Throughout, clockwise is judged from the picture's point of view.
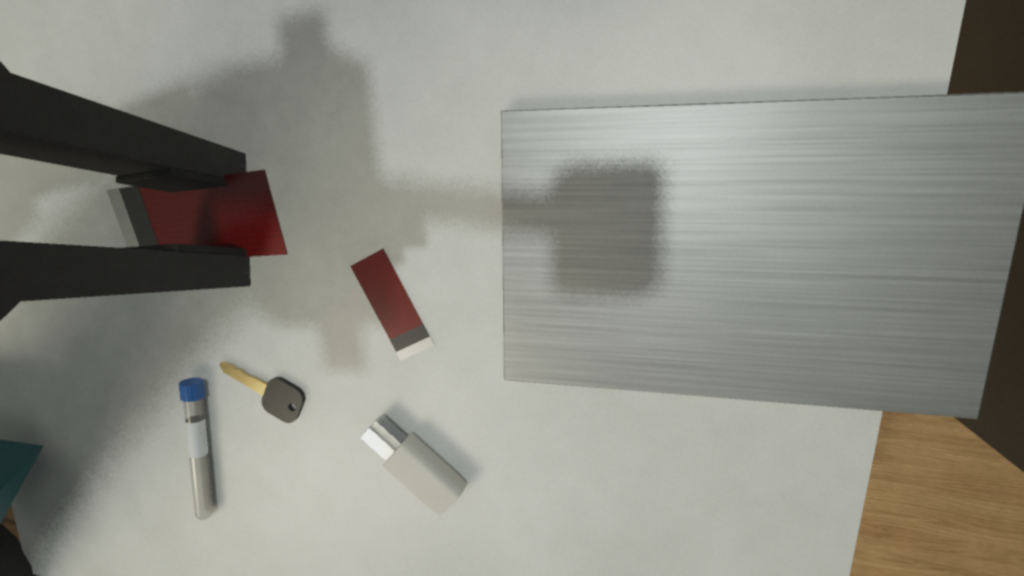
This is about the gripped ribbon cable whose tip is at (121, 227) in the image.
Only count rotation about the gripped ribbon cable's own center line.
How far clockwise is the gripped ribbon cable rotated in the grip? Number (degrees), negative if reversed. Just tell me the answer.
-18.3

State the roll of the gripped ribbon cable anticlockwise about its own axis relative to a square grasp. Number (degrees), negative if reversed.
18.3

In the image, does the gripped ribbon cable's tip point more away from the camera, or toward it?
Away
